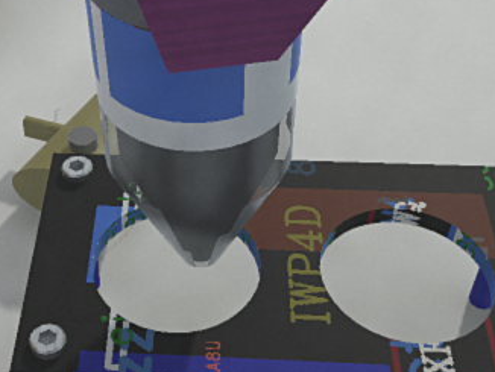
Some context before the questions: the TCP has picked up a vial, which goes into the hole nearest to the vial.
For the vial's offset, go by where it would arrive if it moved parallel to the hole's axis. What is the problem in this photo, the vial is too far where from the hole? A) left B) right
B
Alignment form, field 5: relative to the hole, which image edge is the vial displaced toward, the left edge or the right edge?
Right edge
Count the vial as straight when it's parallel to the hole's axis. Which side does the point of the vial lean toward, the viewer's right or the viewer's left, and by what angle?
The viewer's right, 2°
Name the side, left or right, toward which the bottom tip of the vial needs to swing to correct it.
left
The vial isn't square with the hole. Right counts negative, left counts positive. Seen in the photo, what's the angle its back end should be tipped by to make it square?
-2°
